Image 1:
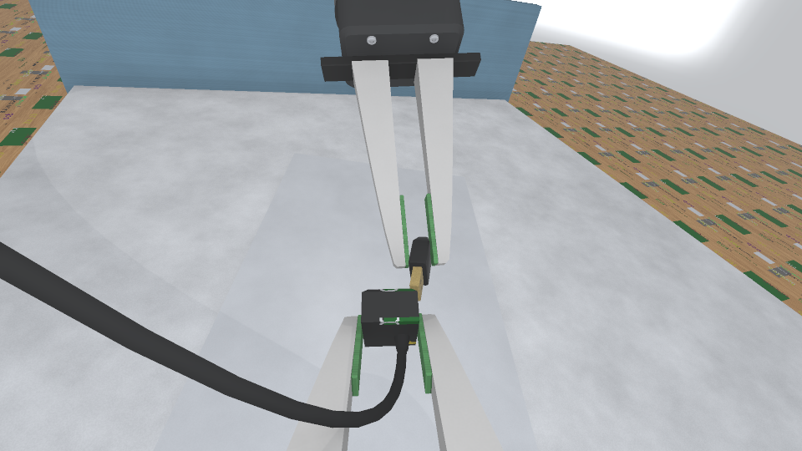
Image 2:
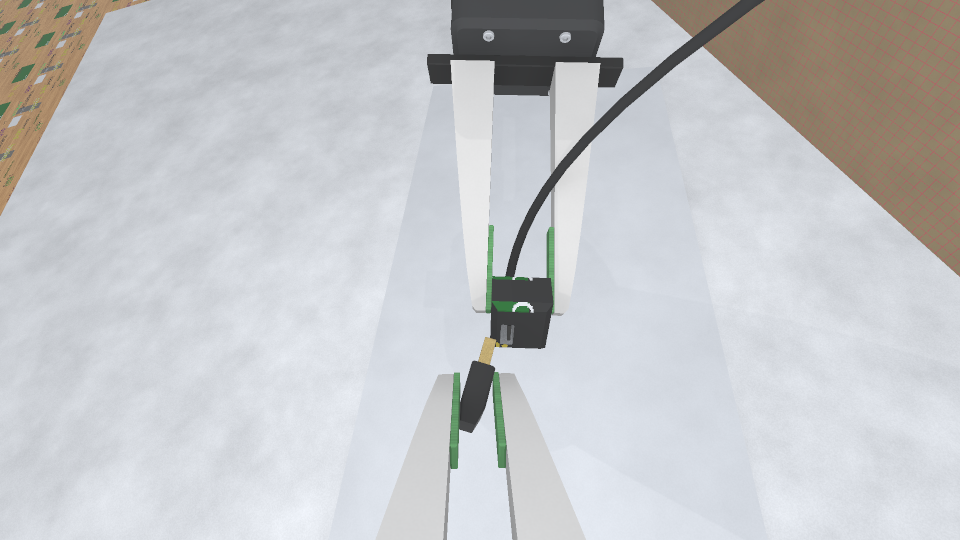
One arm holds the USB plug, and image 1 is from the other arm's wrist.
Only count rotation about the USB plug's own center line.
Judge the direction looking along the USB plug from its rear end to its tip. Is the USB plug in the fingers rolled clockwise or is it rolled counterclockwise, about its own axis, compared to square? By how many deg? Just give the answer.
7° clockwise
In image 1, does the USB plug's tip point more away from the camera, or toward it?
toward
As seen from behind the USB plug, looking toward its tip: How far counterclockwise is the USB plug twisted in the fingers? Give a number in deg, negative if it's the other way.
-7
